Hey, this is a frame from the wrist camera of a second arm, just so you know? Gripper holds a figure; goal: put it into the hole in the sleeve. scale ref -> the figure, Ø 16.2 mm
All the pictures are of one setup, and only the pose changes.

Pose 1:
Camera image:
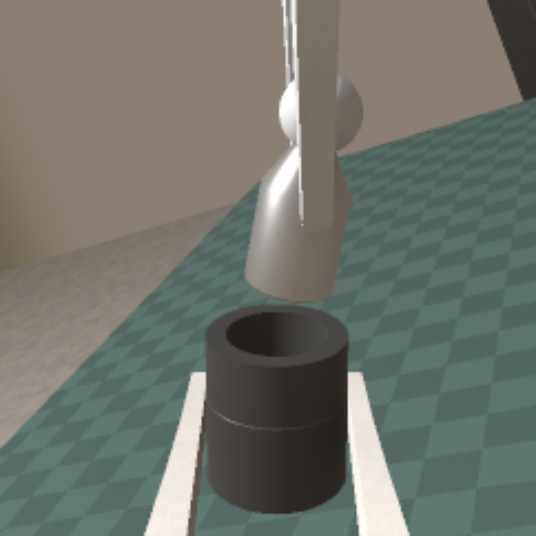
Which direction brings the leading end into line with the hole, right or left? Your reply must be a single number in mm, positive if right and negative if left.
-2.1

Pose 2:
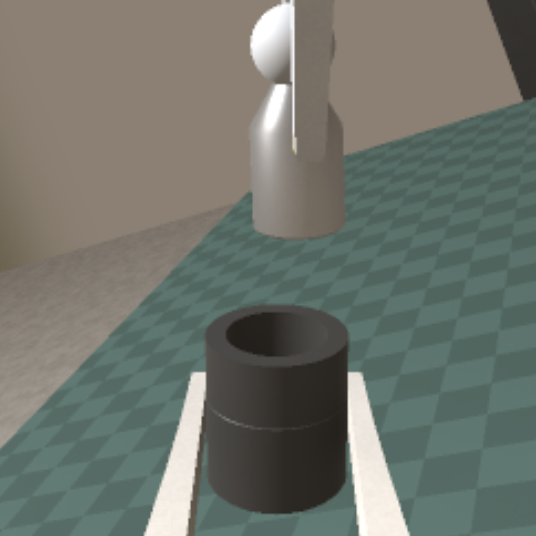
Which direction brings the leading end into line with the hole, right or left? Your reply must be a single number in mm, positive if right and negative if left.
-4.0

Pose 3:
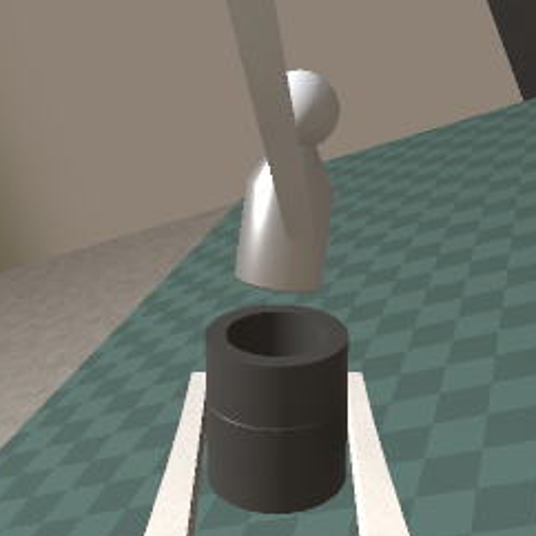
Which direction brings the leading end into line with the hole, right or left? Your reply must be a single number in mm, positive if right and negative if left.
-0.3
